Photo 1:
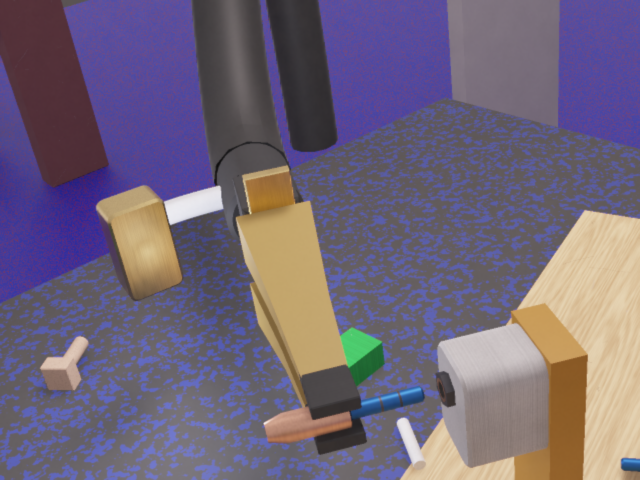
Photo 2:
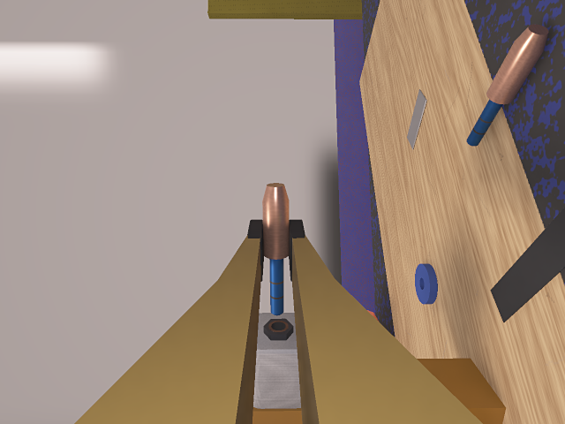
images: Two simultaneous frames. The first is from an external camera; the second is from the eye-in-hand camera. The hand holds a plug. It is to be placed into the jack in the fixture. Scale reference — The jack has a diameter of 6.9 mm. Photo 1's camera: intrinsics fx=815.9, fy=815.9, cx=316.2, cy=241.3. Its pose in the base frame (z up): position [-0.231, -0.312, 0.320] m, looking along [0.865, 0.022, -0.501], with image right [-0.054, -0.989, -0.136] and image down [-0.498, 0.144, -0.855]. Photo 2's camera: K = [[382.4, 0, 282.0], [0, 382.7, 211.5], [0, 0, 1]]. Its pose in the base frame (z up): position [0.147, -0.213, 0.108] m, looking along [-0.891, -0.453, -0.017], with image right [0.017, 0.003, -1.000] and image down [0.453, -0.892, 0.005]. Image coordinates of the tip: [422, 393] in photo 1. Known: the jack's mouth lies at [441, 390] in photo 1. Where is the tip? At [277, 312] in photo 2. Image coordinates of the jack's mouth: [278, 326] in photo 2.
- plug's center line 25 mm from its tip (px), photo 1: [360, 409]
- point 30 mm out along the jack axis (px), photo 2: [278, 269]
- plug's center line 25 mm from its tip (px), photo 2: [276, 264]
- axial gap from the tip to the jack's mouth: 7.4 mm
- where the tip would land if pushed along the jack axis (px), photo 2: [277, 326]
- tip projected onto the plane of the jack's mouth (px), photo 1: [441, 388]
